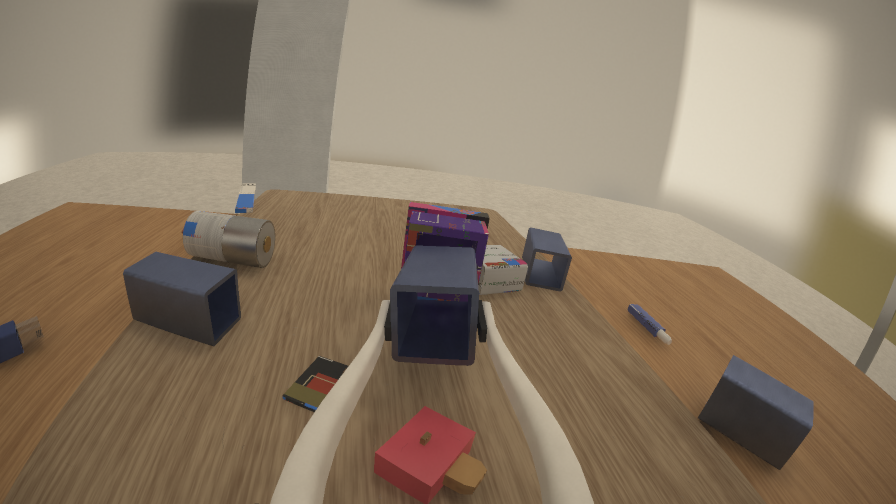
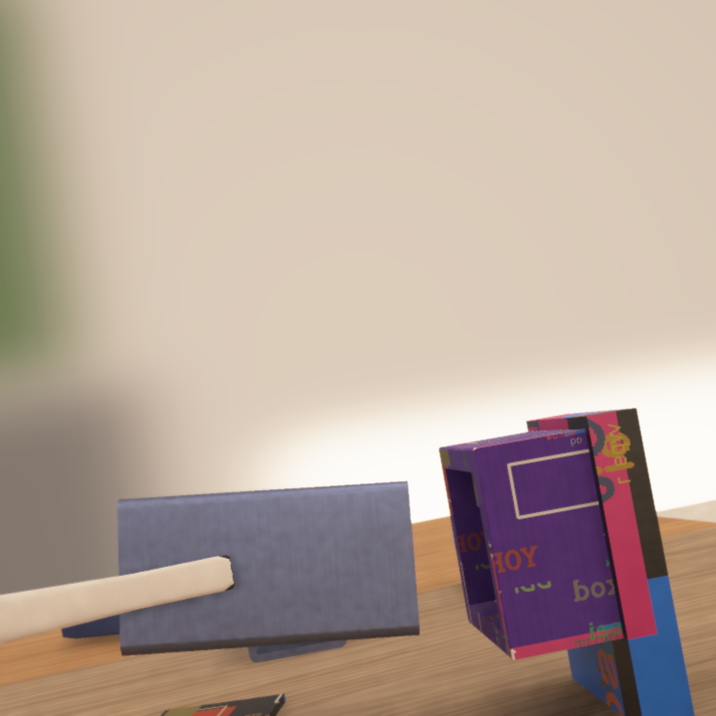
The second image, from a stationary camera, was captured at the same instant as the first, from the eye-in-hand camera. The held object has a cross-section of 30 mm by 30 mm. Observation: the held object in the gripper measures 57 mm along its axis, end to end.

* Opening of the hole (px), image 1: (443, 265)
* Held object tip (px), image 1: (443, 276)
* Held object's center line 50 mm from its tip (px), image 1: (435, 318)
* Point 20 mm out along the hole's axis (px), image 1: (443, 281)
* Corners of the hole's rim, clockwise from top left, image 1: (417, 232), (478, 241), (467, 295), (410, 287)
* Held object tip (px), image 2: (409, 557)
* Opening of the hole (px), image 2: (471, 543)
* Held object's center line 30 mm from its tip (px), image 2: (265, 566)
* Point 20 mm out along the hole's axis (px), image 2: (378, 560)
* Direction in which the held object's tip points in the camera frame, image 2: [1.00, -0.06, 0.03]
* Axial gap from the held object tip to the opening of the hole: 13 mm
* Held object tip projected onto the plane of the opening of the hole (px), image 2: (471, 545)
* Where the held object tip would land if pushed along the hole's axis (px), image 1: (443, 265)

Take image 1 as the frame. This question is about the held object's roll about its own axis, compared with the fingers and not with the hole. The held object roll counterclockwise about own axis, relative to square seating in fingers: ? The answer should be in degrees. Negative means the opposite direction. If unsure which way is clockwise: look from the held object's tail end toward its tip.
0

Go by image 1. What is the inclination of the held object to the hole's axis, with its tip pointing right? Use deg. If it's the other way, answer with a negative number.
3

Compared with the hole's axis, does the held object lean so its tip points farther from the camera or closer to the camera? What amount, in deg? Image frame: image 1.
Farther, 7°

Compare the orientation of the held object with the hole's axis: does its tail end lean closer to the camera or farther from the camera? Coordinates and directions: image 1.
Closer

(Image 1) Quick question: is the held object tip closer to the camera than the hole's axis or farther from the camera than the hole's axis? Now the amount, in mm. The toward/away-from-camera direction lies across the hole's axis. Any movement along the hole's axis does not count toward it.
0 mm

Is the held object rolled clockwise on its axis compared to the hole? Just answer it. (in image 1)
No

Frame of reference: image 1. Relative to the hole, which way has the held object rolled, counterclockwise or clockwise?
Counterclockwise

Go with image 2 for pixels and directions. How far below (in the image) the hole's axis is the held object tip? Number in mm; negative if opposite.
0
